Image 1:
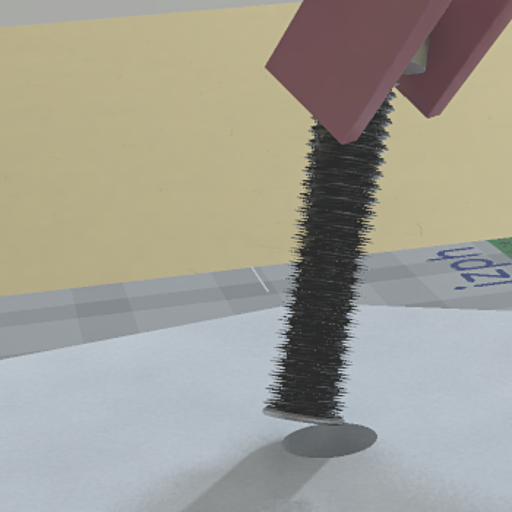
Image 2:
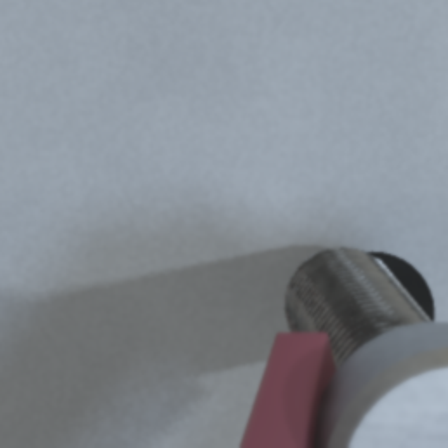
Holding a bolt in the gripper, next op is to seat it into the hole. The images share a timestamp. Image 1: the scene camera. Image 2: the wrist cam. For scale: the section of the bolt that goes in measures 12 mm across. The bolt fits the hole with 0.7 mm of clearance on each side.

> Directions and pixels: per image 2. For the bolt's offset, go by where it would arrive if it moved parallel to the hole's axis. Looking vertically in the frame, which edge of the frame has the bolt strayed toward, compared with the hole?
The top edge

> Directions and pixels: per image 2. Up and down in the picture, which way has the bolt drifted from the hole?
Up

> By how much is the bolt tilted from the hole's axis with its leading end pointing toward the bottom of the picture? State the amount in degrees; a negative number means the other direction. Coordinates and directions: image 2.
-1

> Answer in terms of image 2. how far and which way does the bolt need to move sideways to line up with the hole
3.0 mm right
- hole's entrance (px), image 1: (329, 440)
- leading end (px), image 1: (302, 419)
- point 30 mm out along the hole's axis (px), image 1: (318, 231)
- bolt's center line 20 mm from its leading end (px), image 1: (326, 276)
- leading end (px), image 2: (338, 299)
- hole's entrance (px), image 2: (374, 311)
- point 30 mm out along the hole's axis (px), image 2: (307, 383)
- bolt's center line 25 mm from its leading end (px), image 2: (375, 356)
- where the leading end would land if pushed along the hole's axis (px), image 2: (346, 291)
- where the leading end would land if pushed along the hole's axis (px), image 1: (304, 445)
